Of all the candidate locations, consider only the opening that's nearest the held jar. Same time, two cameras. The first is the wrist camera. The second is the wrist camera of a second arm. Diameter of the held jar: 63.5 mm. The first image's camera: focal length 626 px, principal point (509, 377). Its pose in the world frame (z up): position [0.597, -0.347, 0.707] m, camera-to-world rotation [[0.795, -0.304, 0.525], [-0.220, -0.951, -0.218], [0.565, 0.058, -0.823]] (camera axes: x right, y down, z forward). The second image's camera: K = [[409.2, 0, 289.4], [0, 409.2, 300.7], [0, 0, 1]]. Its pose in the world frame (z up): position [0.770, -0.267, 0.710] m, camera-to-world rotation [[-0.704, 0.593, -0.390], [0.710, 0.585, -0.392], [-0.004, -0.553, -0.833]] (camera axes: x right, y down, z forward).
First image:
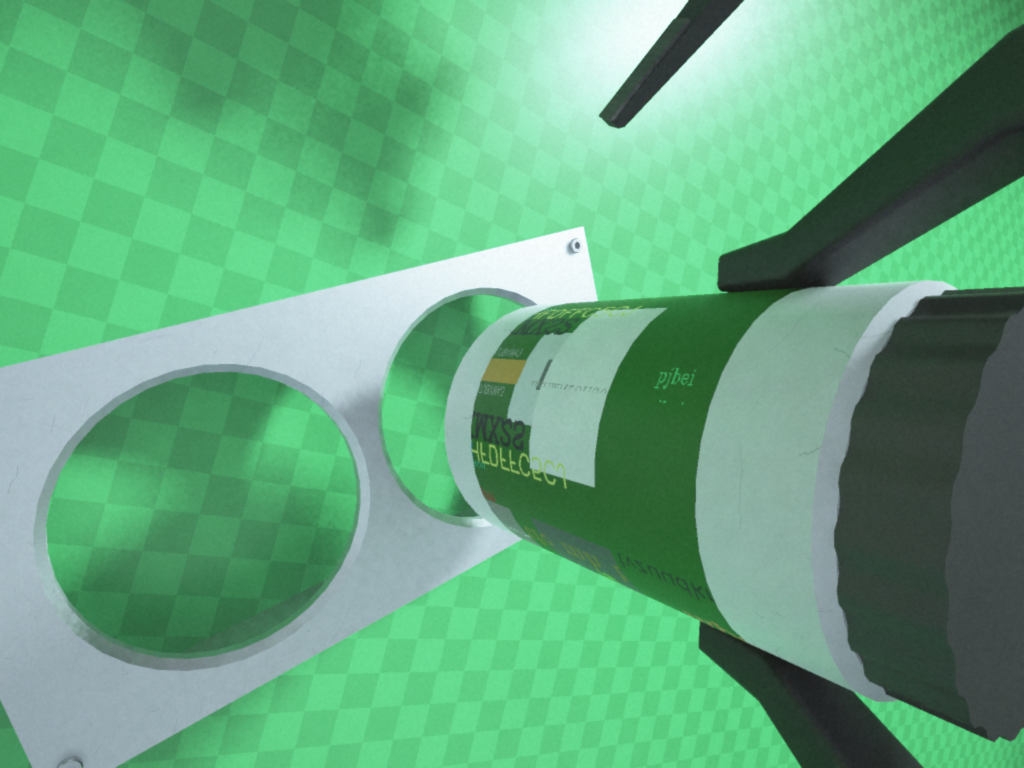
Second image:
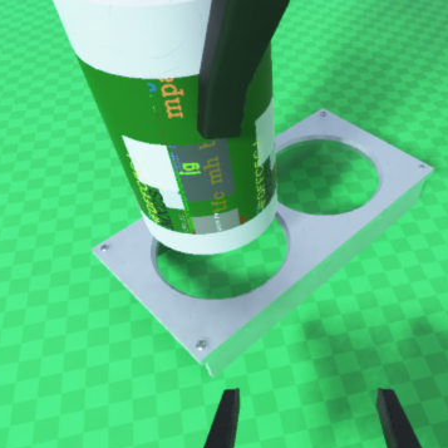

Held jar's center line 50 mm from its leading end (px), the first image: (683, 445)
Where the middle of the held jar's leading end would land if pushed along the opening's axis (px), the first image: (492, 410)
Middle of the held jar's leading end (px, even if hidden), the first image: (541, 419)
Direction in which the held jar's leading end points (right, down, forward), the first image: [-0.57, -0.06, 0.82]
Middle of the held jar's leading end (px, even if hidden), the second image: (212, 206)
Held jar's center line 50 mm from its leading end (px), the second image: (191, 109)
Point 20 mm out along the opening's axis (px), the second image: (215, 215)
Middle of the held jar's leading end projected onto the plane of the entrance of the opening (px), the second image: (219, 241)
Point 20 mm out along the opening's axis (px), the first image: (528, 415)
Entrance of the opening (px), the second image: (221, 242)
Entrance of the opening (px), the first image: (491, 408)
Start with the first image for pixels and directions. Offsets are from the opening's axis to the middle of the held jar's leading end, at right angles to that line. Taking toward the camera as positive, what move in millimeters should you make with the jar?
0.7 mm
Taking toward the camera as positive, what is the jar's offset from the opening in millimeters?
-0.7 mm
